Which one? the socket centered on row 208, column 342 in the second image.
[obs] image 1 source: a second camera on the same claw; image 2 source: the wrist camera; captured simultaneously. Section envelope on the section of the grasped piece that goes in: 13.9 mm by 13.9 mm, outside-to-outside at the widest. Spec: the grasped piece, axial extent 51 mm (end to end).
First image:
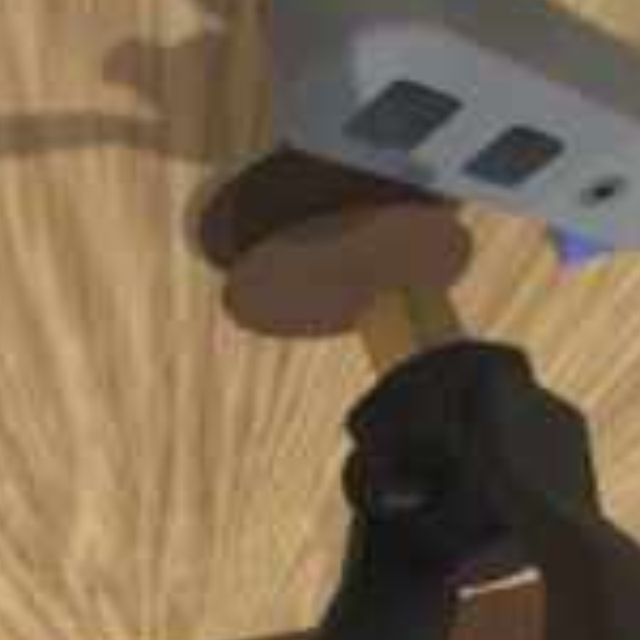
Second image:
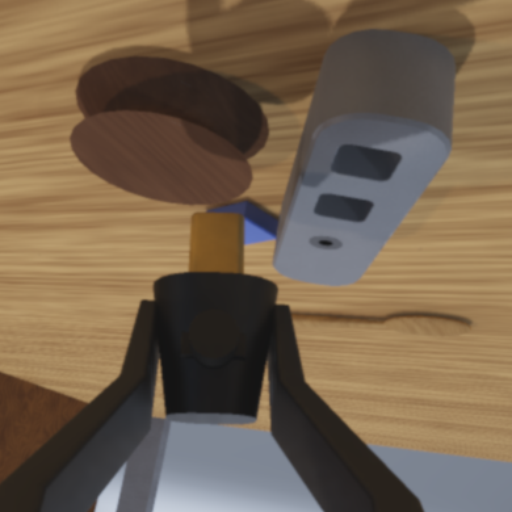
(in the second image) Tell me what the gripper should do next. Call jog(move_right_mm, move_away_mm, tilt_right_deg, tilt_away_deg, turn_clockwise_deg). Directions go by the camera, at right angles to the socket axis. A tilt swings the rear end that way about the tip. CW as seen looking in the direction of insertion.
jog(32.4, 2.7, -9, 0, 1)

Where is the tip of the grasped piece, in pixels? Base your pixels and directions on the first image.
(401, 307)

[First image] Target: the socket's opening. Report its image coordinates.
(513, 158)

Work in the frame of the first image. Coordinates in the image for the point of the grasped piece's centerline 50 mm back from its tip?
(508, 556)

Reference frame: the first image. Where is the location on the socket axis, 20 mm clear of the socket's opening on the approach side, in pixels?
(550, 259)

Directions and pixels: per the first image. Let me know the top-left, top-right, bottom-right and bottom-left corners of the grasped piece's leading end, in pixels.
(395, 279), (449, 289), (406, 332), (352, 324)

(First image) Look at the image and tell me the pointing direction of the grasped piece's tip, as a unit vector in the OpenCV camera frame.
[-0.37, -0.78, 0.51]

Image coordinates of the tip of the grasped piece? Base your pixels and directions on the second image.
(217, 222)

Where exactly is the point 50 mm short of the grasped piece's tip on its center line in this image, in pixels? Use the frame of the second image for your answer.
(211, 417)

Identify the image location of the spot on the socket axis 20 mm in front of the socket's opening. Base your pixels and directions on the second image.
(334, 277)

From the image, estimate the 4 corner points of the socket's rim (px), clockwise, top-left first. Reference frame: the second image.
(321, 192), (375, 202), (363, 223), (312, 214)

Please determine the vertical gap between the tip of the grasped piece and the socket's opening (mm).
11.0 mm

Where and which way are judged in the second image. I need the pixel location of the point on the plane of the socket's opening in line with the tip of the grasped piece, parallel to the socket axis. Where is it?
(225, 186)

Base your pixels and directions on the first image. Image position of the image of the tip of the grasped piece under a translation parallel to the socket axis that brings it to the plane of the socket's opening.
(386, 255)

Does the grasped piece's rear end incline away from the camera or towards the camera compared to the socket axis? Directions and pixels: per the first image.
Towards

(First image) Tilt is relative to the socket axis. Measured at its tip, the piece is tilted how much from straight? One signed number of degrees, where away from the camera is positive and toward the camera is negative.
+5°

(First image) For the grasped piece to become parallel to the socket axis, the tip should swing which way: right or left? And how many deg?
Right, 7°

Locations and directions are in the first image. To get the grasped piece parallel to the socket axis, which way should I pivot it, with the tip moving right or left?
Right
